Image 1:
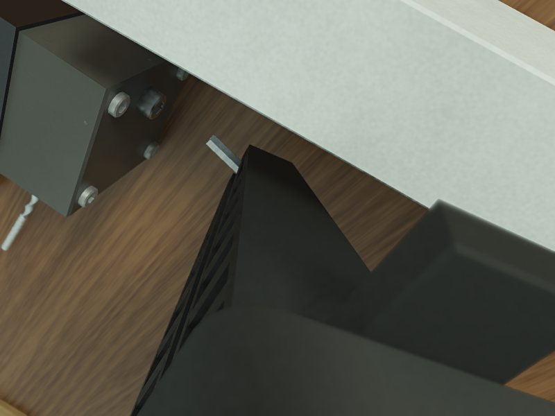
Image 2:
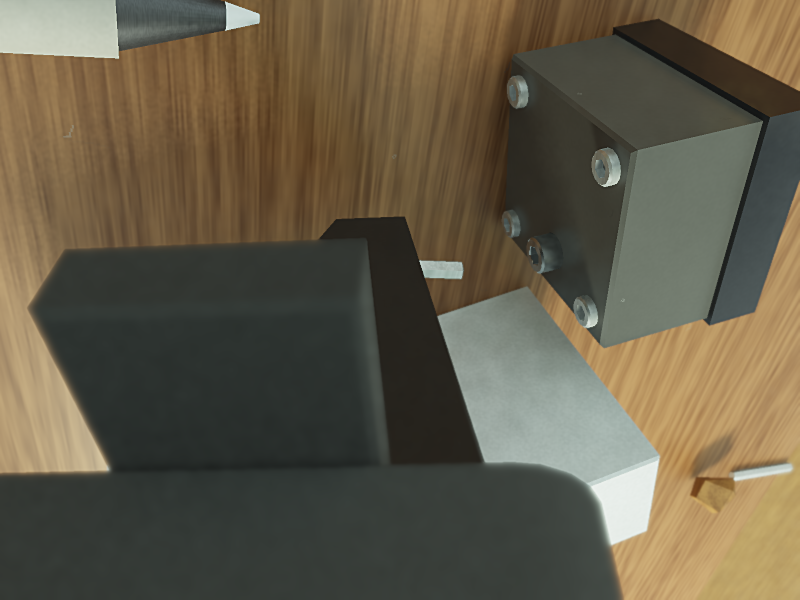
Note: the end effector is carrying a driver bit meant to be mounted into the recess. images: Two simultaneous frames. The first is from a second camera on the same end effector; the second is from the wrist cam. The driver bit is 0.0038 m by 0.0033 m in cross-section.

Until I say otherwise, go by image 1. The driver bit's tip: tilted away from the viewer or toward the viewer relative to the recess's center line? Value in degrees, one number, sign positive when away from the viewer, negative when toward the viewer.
-13
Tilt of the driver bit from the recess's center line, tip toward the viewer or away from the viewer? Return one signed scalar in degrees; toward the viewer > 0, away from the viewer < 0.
13
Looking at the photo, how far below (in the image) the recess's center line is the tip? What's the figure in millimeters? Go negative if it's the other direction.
-1
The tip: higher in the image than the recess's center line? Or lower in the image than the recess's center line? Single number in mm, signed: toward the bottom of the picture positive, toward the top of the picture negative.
-1
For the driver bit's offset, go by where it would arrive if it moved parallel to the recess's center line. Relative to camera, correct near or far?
Near
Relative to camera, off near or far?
Far
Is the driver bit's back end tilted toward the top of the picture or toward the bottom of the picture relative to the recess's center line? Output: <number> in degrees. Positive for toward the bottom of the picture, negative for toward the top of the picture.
10
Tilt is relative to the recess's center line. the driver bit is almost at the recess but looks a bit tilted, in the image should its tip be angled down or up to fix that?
its tip should be angled down.
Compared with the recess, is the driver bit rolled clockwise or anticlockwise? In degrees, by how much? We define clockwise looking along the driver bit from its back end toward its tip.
0 deg
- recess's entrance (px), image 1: [158, 108]
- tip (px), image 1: [209, 138]
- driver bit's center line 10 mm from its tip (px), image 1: [236, 164]
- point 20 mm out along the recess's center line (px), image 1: [221, 149]
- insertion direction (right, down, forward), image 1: [-0.83, -0.55, 0.00]
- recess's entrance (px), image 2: [534, 255]
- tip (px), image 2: [460, 270]
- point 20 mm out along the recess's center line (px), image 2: [441, 279]
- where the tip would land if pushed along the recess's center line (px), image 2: [530, 252]
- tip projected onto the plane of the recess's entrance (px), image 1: [161, 106]
